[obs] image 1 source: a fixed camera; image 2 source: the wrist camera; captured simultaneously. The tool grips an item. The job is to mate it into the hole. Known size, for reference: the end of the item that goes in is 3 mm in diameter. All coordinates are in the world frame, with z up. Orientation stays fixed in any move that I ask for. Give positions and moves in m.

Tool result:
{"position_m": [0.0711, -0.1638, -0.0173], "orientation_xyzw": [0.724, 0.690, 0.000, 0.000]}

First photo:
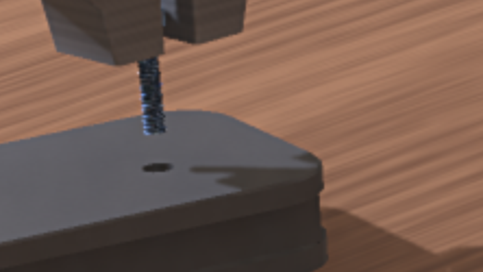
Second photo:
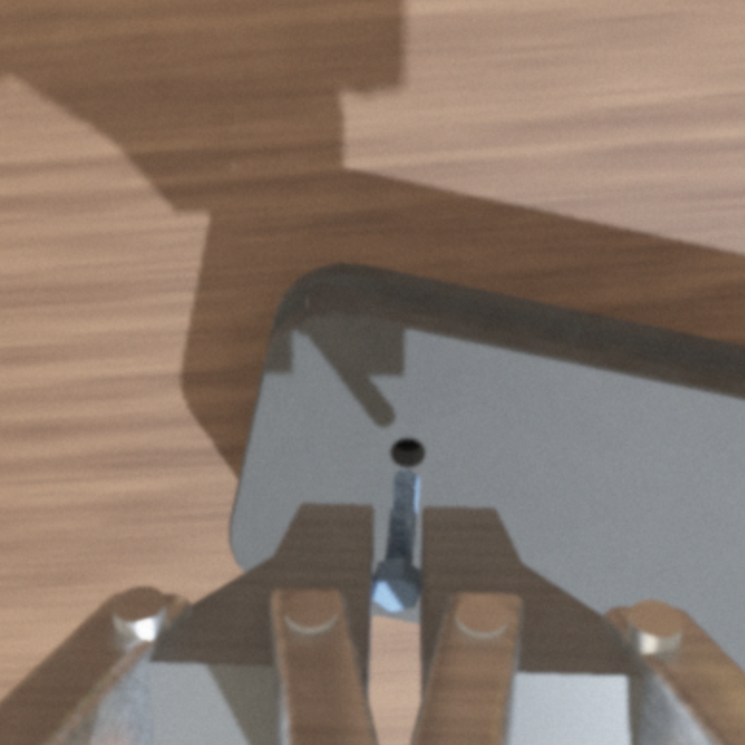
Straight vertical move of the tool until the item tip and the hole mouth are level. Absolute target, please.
[0.0711, -0.1638, -0.0220]
